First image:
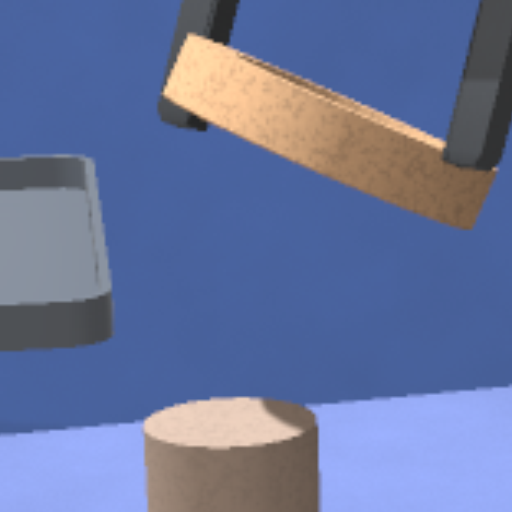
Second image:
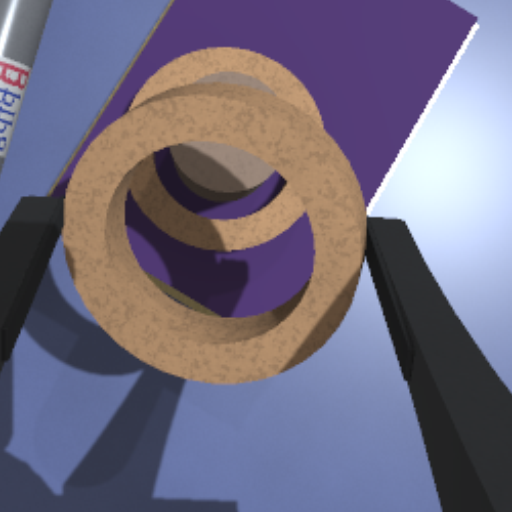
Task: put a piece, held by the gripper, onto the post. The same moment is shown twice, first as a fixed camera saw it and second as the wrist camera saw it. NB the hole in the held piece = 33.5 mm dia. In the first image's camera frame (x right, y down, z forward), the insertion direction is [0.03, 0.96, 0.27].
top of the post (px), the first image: [230, 421]
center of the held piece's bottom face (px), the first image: [317, 162]
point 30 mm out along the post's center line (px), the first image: [221, 212]
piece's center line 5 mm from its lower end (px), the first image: [331, 130]
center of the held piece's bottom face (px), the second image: [222, 224]
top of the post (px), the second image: [228, 131]
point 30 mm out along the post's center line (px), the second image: [233, 110]
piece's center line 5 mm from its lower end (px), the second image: [214, 235]
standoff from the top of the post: 33.7 mm
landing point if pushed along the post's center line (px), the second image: [218, 228]
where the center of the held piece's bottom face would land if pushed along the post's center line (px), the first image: [325, 391]
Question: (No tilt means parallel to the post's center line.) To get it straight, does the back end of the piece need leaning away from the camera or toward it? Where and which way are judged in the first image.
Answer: Toward the camera
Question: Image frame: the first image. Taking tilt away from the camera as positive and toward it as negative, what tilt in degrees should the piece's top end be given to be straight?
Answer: -8°
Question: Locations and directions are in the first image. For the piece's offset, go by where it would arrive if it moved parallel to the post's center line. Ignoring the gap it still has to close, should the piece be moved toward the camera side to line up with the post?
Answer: Yes
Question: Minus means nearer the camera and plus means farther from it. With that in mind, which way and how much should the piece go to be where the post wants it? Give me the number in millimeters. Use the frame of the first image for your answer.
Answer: -13.8 mm
